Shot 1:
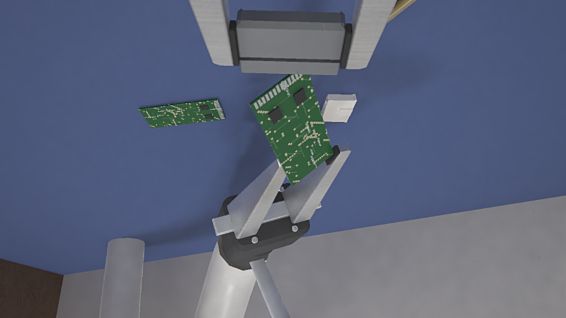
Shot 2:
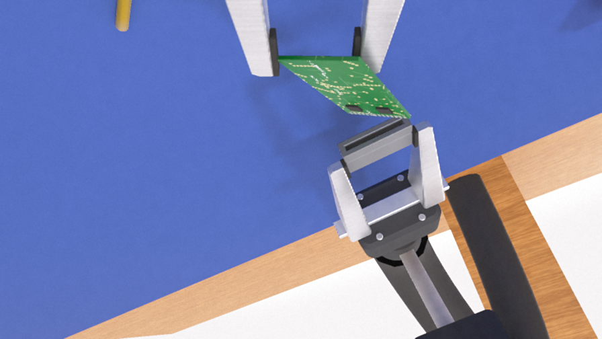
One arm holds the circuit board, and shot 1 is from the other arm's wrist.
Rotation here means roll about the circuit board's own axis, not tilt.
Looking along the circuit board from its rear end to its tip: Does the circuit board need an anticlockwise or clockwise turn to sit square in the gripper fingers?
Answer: anticlockwise
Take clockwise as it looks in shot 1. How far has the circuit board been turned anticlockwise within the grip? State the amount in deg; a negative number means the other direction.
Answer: 12
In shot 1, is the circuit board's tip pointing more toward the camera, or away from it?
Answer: toward
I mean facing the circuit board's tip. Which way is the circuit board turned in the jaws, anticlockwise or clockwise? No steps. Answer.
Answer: anticlockwise
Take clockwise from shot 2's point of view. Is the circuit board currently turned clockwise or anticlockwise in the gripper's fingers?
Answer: clockwise
